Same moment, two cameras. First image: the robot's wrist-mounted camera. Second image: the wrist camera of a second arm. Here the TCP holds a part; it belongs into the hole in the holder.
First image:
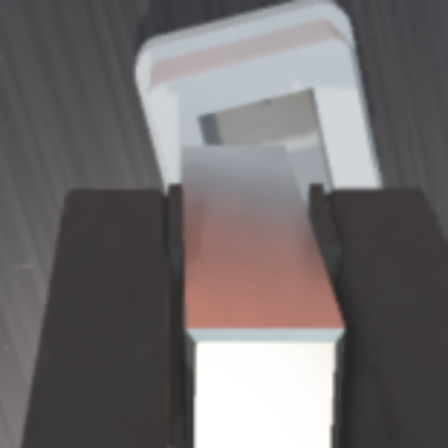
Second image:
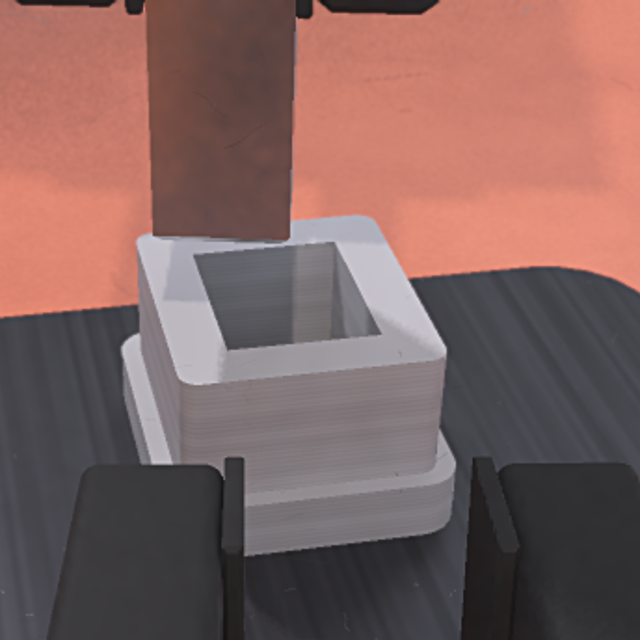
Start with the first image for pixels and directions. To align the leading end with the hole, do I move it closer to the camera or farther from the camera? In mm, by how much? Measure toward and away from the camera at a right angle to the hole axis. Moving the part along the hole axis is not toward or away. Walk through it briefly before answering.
The first image: leading end at (231, 208), hole at (271, 171)
The second image: leading end at (226, 205), hole at (283, 293)
Let g be the gap along the axis, d the offset away from the first image's camera, and s the offset to the right in the first image
s ≈ -5.8 mm
In the first image it looks 3.0 mm out along the axis: 0.32 g + 0.95 d + 0.06 s = 3.0
In the second image it looks 8.1 mm out along the axis: 0.87 g - 0.49 d + 0.1 s = 8.1
Solving: g = 10.1 mm, d = 0.1 mm
Final answer: 0.1 mm closer
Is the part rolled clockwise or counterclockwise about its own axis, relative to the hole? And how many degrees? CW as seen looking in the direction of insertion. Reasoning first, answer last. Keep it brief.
Across its leading end, its midline runs from (187, 208) to (275, 208)
Matched to the hole, that would run from (188, 218) to (274, 197)
So it's rolled about 14° clockwise
Final answer: 14° clockwise
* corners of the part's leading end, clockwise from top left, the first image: (187, 150), (277, 150), (273, 263), (186, 264)
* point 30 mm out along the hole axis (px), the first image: (294, 259)
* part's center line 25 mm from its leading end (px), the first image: (243, 291)
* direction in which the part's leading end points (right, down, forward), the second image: [-0.01, 0.78, 0.63]
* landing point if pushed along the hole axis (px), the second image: (226, 298)
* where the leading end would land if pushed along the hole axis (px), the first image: (227, 181)
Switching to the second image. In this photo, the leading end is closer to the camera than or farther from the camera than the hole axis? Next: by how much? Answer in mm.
1.2 mm closer
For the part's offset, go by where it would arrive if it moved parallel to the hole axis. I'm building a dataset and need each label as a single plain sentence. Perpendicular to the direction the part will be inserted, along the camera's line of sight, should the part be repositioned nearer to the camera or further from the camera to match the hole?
It should be repositioned further from the camera.
